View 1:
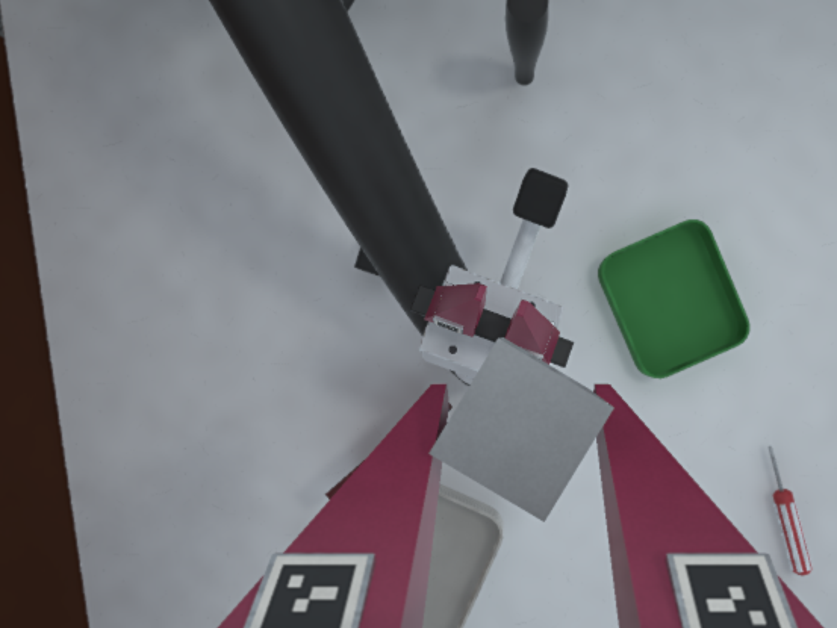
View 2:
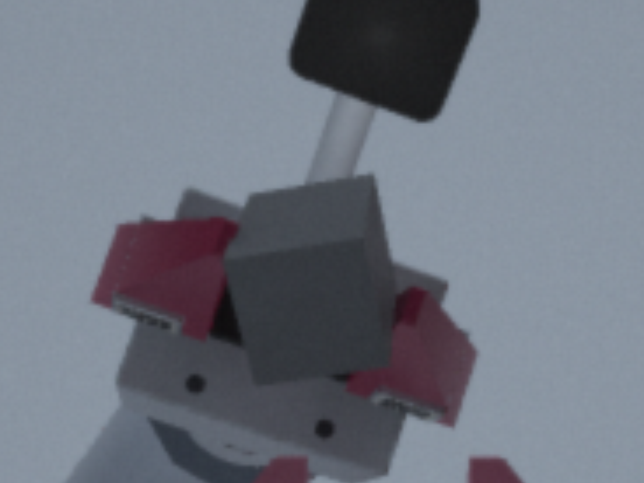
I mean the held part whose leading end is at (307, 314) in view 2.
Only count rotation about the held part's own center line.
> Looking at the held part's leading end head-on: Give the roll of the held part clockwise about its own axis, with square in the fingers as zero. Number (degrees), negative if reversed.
-31
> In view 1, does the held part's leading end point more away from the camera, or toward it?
away
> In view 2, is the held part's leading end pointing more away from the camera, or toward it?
toward
